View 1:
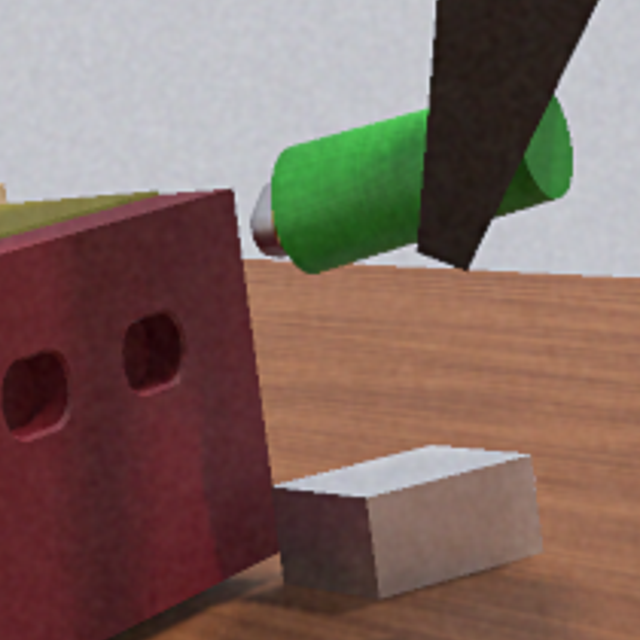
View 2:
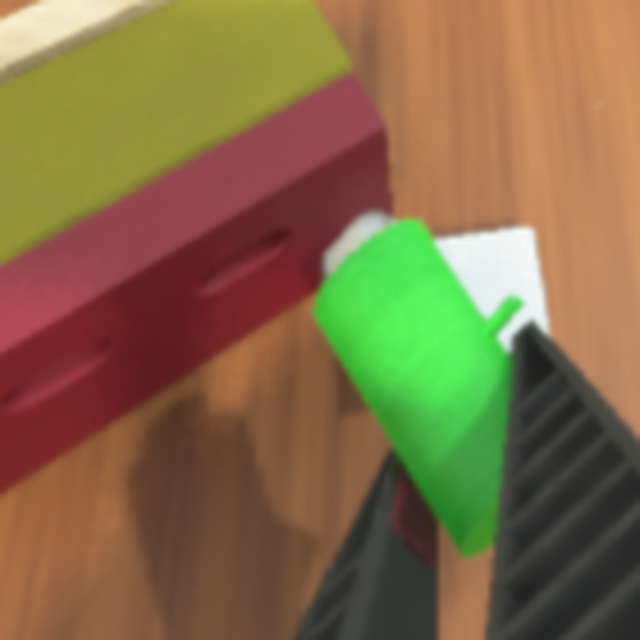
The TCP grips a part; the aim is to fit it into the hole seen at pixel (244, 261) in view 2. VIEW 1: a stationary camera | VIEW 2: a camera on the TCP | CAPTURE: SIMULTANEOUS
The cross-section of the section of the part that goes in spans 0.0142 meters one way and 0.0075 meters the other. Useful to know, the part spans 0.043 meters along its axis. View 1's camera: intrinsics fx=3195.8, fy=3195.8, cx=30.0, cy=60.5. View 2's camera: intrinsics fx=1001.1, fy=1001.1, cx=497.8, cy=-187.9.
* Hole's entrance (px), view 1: (155, 352)
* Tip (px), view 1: (267, 220)
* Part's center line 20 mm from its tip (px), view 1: (395, 182)
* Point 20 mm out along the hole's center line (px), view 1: (285, 345)
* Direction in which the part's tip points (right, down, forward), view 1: [-0.82, 0.28, 0.50]
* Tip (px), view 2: (351, 242)
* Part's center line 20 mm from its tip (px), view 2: (421, 351)
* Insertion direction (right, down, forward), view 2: [-0.56, -0.63, 0.54]
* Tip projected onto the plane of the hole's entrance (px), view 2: (315, 177)
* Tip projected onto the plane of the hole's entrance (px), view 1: (192, 226)
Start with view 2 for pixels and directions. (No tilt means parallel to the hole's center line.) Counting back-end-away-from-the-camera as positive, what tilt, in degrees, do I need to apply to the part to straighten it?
10 degrees
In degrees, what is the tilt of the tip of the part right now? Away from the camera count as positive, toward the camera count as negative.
+10°
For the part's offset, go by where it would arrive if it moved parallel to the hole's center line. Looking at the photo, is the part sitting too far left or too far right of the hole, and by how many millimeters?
Too far right, 15.5 mm
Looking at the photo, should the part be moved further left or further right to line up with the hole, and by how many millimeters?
Further left, 15.5 mm
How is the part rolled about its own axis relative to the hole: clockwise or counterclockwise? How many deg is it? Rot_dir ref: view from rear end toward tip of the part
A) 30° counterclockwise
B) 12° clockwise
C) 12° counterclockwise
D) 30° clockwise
A
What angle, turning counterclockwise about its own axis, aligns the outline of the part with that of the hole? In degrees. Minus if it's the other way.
-30
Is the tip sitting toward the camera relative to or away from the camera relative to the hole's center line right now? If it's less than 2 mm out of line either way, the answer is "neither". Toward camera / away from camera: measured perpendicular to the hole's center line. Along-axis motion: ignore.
Toward
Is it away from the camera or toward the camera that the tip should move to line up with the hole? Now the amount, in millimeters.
14.3 mm away
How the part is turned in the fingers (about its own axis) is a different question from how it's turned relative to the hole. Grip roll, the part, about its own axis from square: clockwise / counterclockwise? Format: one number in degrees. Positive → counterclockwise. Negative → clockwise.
0
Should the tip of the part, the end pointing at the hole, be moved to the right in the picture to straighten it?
Yes
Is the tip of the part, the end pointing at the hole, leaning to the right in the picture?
No
